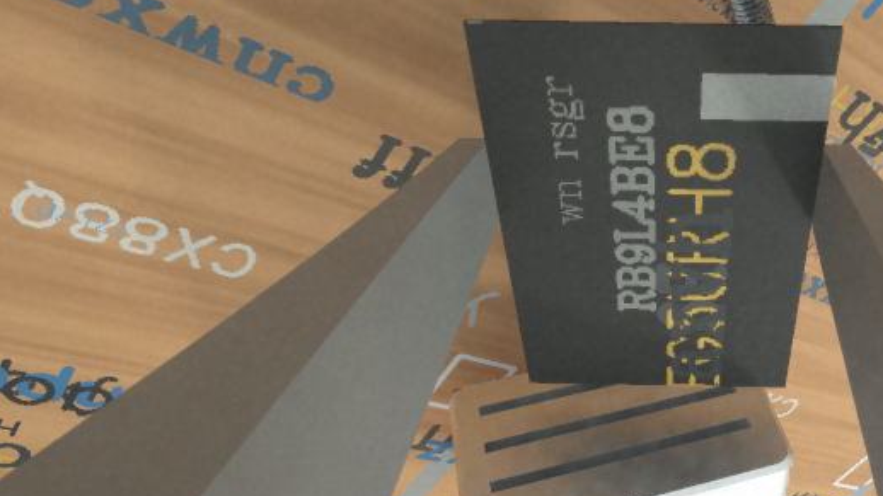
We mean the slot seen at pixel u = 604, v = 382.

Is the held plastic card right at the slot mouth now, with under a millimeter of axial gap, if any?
No
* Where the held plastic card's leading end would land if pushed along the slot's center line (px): (657, 407)
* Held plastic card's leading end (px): (657, 384)
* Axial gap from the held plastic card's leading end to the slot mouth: 0.87 cm

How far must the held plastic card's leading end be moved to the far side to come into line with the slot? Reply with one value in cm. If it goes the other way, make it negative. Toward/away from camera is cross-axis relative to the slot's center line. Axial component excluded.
0.76
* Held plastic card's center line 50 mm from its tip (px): (655, 210)

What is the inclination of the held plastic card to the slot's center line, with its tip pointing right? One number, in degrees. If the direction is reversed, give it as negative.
0

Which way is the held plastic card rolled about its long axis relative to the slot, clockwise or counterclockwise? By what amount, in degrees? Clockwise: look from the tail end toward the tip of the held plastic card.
Clockwise, 17°

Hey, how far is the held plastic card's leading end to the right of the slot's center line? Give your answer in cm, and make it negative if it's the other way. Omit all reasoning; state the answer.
1.15

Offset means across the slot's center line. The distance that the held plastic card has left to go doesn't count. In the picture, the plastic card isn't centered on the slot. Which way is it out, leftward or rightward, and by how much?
Rightward, 11.5 mm
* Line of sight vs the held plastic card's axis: 36°
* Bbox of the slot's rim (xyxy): [478, 351, 723, 416]

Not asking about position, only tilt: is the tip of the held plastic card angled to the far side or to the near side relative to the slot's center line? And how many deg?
0°
